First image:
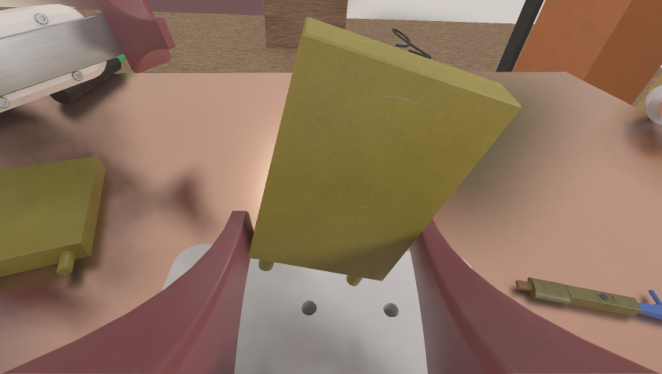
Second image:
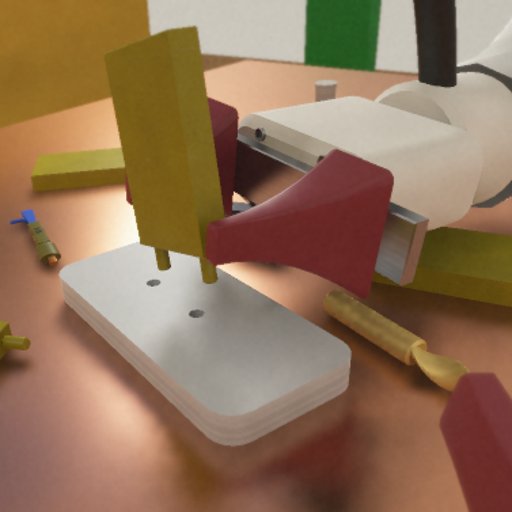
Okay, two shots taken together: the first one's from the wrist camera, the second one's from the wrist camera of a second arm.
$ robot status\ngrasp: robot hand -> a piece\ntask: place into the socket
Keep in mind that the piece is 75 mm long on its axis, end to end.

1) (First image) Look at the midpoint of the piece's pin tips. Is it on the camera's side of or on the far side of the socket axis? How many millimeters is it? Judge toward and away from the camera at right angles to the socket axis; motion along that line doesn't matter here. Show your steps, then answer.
The first image: tip at (310, 273), socket at (350, 308)
The second image: tip at (186, 275), socket at (174, 297)
Let g be the gap along the axis, d the offset away from the first image's camera, and s the offset to the right in the first image
s ≈ -15.7 mm
In the first image it looks 7.4 mm out along the axis: 0.49 g + 0.87 d + 0.11 s = 7.4
In the second image it looks 7.2 mm out along the axis: 0.87 g - 0.19 d + 0.46 s = 7.2
Solving: g = 16.8 mm, d = 1.0 mm
So: far side, 1.0 mm
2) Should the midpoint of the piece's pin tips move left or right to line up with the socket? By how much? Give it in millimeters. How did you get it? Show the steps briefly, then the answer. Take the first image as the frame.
Tip at (310, 273), socket at (350, 308)
Gap along the axis ≈ 16.8 mm
Pushed straight in, it lands at (308, 299)
Its miss has a component of 42.6 px left
Scale that way ≈ 2.71 px/mm
Offset = 42.6 / 2.71 = 15.7 mm
So: right, 15.7 mm
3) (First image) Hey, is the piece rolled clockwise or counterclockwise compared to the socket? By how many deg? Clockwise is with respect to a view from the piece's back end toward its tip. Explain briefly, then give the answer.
Across its tip, its midline runs from (258, 264) to (358, 281)
Matched to the socket, that would run from (258, 264) to (358, 281)
So it's rolled about 0°
So: 0°
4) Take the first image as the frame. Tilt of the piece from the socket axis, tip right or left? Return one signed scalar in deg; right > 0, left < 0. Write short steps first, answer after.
Tip at (310, 273)
50 mm back along its center line: (365, 162)
If it were straight, that would be at (317, 150)
The difference has a component of 49.8 px right
At about 4.25 px/mm, that's 49.8 / 4.25 = 11.7 mm
Its back end leans asin(11.7 / 50) = 14° that way, so its tip points left
So: -14
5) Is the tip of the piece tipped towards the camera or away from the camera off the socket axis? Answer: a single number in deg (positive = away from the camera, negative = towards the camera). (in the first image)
0
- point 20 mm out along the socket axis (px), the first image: (357, 277)
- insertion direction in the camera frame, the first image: [-0.08, 0.76, 0.65]
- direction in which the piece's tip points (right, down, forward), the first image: [-0.30, 0.70, 0.64]
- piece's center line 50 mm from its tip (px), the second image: (160, 124)
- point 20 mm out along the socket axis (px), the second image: (169, 249)
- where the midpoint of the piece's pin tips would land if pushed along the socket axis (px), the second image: (189, 316)
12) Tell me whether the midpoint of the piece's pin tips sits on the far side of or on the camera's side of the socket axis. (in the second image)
camera's side
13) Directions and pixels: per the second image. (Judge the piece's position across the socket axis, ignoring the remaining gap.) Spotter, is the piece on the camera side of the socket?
Yes
